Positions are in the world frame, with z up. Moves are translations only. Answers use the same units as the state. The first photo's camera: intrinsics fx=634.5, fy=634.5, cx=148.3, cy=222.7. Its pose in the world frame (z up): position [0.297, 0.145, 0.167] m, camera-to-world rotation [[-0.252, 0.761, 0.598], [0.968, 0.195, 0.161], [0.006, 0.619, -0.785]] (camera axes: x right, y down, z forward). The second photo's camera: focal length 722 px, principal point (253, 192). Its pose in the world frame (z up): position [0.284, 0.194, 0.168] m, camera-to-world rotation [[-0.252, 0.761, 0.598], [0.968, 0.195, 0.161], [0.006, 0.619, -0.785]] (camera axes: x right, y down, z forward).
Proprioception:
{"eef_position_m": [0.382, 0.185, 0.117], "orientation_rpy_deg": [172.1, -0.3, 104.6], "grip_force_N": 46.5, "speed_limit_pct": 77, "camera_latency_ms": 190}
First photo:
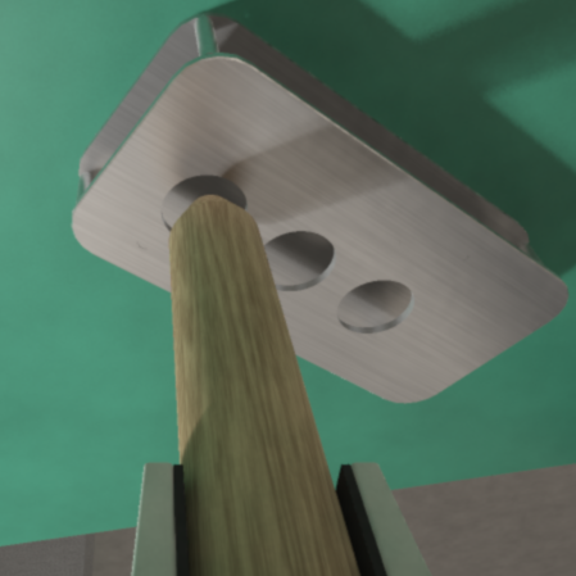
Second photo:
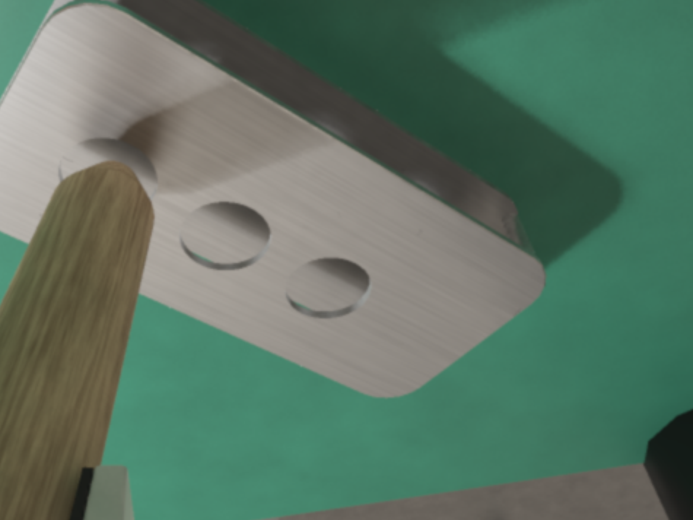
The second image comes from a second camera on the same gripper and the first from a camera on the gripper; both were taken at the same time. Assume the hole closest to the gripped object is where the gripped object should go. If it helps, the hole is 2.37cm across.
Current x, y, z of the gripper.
[0.382, 0.185, 0.117]
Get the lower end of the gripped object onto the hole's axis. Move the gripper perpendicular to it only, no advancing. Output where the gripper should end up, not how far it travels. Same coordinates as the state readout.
[0.382, 0.184, 0.117]
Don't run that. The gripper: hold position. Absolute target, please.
[0.382, 0.185, 0.117]
